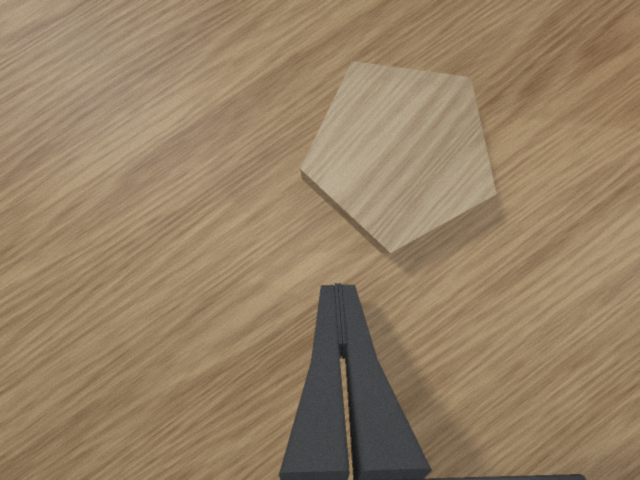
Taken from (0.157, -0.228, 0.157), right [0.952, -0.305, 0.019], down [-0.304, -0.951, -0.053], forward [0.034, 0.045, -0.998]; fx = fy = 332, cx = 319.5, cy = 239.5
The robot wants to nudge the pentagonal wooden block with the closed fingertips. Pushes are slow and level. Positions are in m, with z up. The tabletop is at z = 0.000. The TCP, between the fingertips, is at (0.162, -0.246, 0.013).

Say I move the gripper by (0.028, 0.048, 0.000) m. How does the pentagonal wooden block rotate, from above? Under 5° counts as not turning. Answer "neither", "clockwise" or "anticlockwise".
clockwise

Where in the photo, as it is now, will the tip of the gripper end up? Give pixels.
(363, 168)

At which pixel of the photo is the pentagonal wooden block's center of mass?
(396, 156)

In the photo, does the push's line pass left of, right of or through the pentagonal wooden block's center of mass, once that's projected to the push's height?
Left of it
